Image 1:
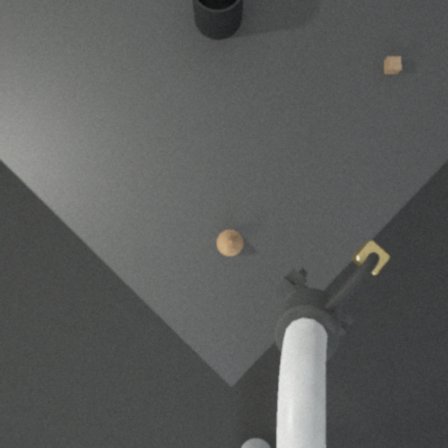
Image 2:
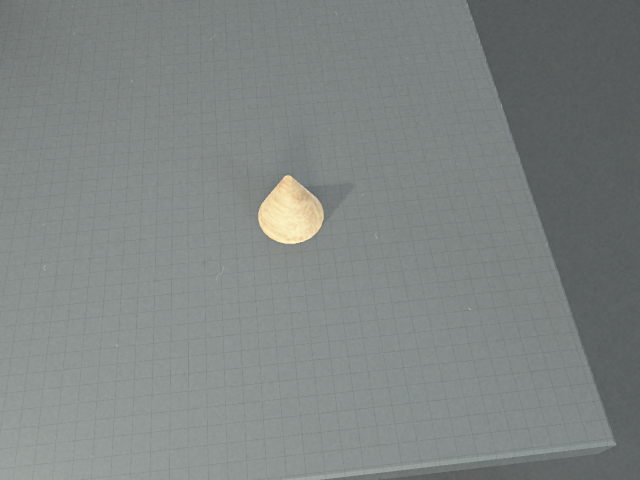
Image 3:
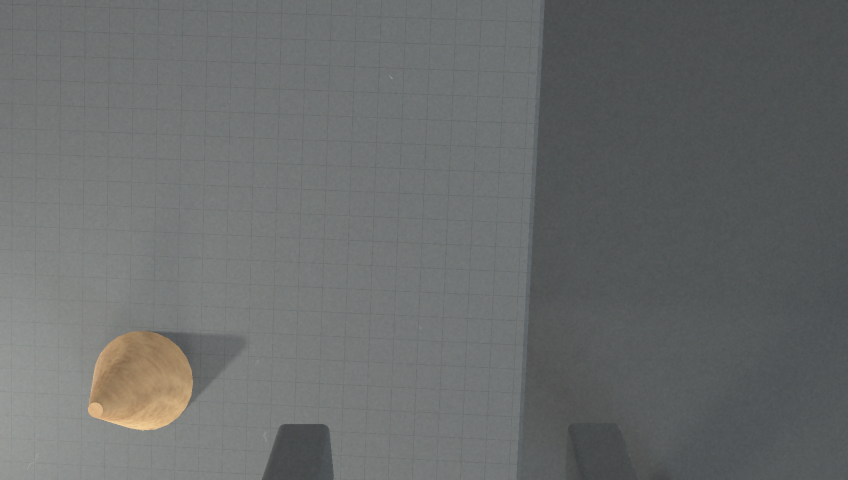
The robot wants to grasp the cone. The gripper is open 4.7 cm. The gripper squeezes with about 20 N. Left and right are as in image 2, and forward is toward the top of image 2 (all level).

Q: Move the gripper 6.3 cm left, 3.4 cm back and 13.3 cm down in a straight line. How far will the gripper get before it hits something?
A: All the way
